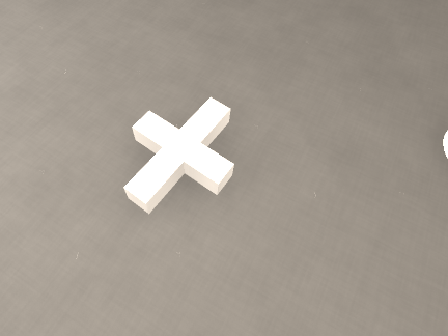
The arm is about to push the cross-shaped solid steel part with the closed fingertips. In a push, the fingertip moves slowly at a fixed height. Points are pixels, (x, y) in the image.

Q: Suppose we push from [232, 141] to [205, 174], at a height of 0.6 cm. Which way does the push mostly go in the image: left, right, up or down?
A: down

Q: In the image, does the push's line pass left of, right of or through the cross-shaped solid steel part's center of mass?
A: Right of it

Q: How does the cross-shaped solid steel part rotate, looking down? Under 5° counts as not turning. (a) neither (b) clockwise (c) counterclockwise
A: b
